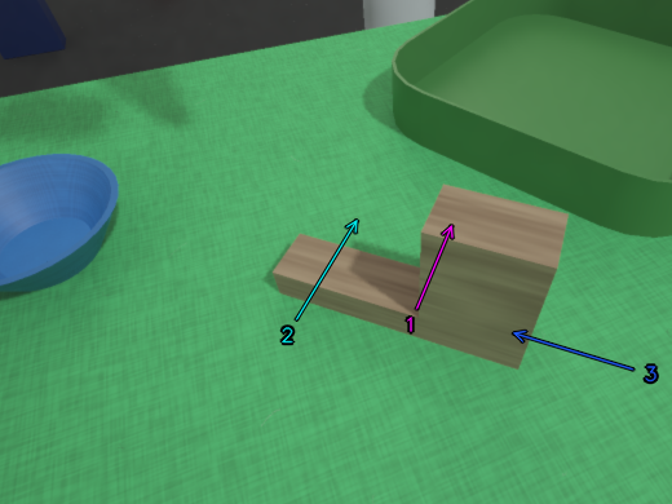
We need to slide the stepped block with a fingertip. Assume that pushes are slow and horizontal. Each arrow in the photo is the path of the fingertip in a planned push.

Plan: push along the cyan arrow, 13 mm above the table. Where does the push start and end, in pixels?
From [296, 319] to [356, 220]

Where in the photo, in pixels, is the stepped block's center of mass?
[444, 283]

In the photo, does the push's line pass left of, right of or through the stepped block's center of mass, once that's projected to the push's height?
Left of it

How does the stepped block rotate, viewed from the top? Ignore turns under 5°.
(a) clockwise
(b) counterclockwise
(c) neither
a
